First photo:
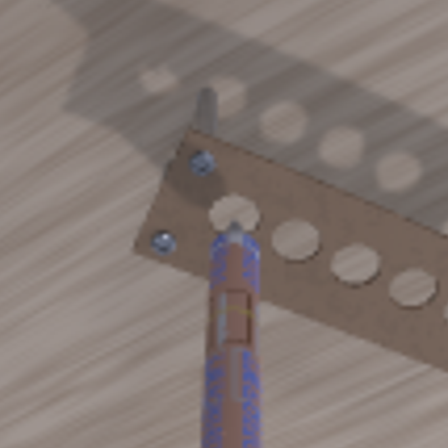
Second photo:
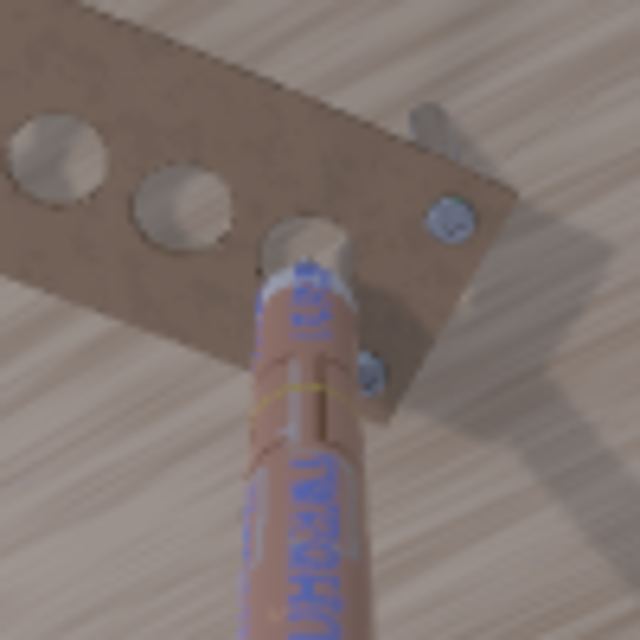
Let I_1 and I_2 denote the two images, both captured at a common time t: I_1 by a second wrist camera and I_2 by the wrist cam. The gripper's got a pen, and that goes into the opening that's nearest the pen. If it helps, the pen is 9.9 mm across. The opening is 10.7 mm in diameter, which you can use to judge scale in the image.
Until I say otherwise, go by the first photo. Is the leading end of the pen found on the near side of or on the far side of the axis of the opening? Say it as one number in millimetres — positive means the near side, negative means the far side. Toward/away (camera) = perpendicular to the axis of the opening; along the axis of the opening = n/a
-0.4
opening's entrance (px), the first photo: (234, 218)
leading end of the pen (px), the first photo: (235, 219)
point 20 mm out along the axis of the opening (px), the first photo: (233, 268)
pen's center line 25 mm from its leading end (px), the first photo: (233, 285)
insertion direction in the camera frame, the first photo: [-0.01, -0.69, 0.73]
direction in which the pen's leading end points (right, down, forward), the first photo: [-0.01, -0.69, 0.72]
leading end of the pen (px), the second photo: (305, 260)
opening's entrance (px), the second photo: (307, 262)
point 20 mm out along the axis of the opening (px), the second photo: (308, 341)
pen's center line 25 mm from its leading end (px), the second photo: (306, 360)
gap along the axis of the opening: 0.2 mm
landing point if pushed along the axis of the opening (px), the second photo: (305, 259)
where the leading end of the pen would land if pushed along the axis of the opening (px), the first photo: (235, 219)
